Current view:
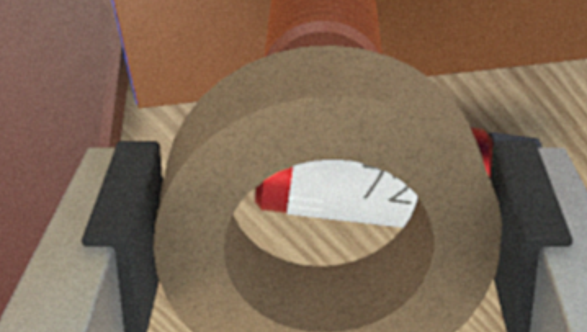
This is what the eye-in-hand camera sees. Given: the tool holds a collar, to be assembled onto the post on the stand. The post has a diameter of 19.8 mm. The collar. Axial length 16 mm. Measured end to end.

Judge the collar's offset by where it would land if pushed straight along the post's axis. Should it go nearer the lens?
Yes
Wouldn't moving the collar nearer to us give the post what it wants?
Yes
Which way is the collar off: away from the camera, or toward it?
away
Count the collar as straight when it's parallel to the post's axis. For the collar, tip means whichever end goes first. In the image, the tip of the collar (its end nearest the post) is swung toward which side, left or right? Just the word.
left
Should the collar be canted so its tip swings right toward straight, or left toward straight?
Right
